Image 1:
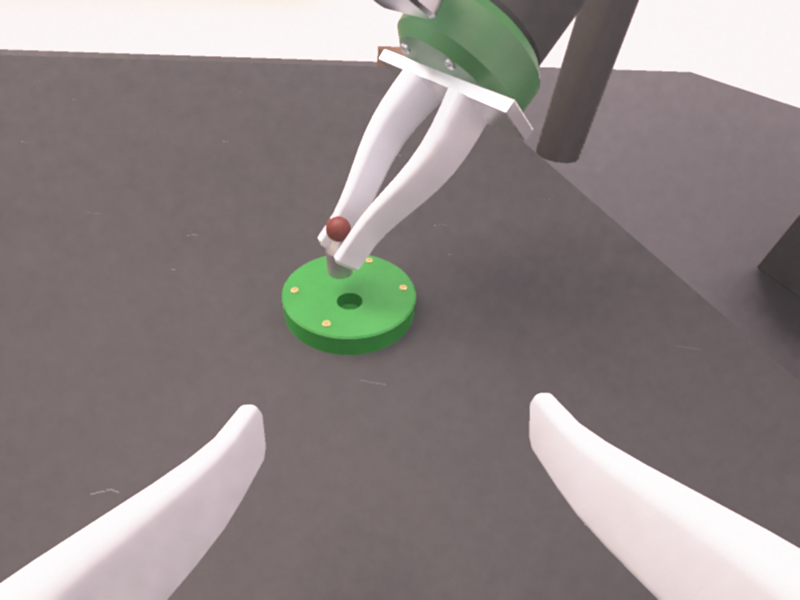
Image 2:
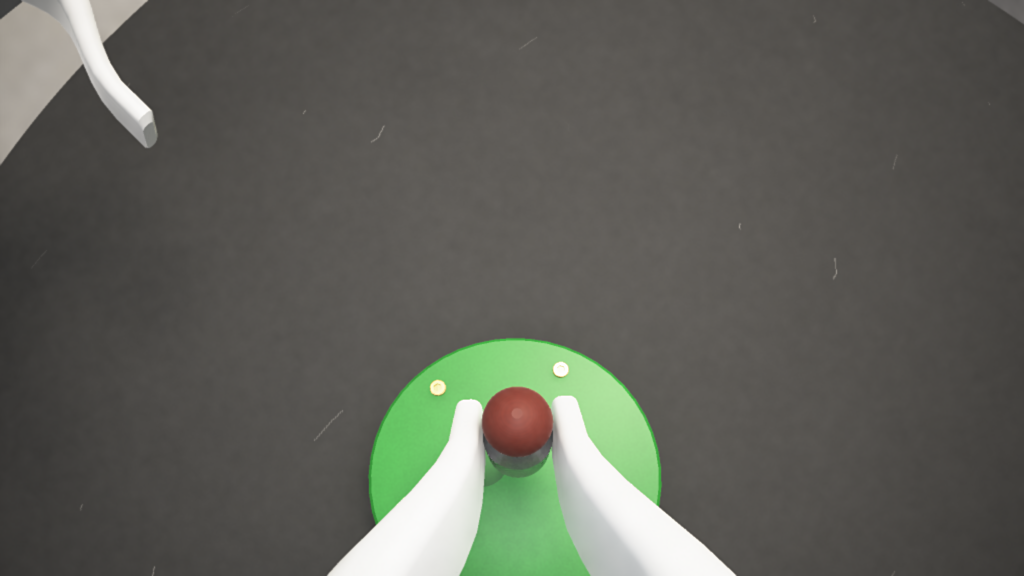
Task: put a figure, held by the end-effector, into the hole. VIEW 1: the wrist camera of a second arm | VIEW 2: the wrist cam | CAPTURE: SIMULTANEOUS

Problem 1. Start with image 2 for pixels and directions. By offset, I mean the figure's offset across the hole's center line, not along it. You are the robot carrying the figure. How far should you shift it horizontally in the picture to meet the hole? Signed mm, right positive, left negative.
-10.2 mm
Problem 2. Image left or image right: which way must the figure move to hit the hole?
Image left
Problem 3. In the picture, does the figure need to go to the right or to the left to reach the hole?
It needs to go to the left.
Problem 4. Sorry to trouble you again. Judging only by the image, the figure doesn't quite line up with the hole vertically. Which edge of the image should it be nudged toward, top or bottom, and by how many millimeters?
Bottom, 0.9 mm
